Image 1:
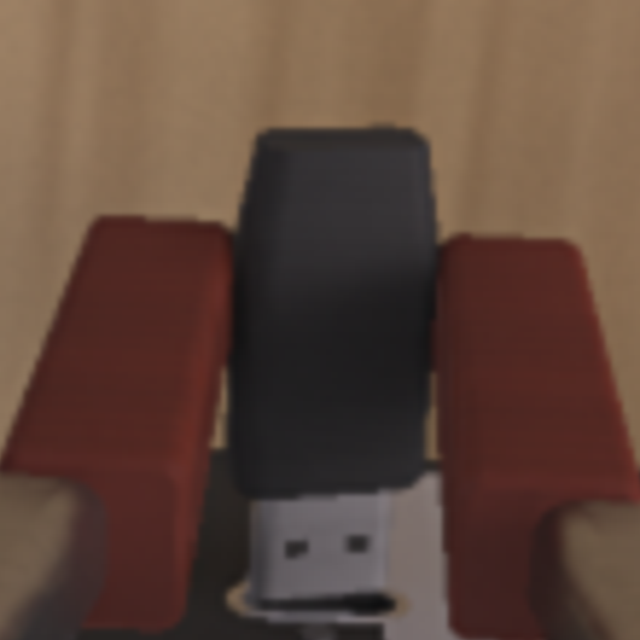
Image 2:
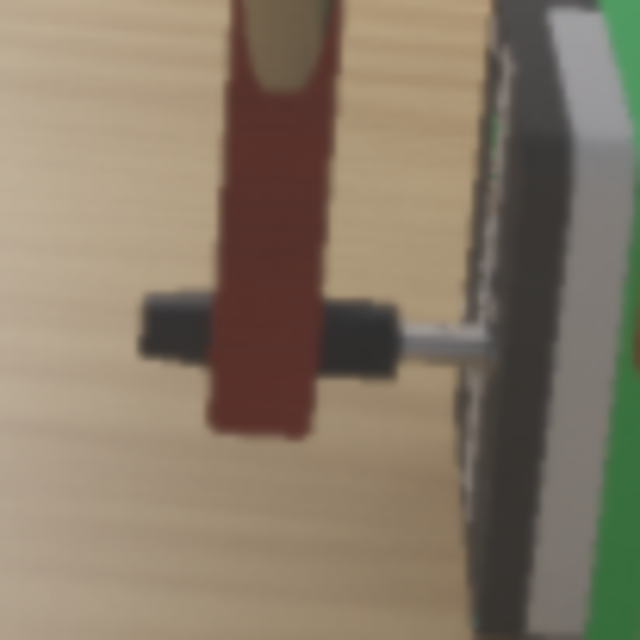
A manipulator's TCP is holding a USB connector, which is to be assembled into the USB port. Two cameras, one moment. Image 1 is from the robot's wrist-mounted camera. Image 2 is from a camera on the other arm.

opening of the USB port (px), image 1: (319, 601)
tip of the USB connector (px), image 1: (318, 589)
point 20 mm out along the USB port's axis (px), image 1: (337, 274)
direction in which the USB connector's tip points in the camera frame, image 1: [-0.07, 0.95, 0.29]
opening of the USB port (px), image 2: (490, 331)
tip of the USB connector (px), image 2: (486, 347)
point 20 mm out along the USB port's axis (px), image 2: (236, 314)
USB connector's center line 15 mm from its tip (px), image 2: (296, 334)
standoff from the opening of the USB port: 0 mm
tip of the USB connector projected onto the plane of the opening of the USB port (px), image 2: (488, 347)
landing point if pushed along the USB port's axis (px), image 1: (318, 591)
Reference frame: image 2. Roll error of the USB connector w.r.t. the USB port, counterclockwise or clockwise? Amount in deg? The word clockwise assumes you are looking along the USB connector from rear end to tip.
counterclockwise, 16.4 degrees
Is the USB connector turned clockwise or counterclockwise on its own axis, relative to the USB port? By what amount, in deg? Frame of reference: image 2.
counterclockwise, 16.4 degrees
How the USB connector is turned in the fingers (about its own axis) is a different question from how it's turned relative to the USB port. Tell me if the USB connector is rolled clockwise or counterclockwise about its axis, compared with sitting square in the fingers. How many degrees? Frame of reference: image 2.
counterclockwise, 16.4 degrees
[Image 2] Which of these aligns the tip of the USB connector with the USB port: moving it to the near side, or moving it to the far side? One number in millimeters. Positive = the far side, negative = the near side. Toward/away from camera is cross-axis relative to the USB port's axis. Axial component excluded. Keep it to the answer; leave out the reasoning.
0
